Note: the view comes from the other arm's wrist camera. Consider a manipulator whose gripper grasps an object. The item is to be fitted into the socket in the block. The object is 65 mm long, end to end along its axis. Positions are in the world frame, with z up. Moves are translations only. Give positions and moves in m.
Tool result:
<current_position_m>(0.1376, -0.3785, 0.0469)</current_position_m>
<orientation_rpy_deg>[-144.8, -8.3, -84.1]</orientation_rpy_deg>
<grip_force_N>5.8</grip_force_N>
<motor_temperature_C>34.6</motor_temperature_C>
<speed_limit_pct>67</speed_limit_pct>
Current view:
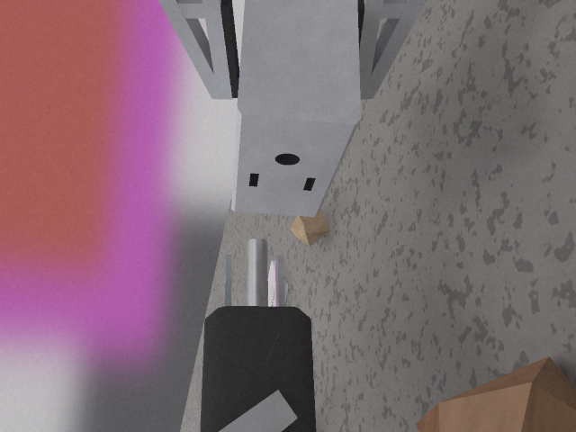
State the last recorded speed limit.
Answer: 67%
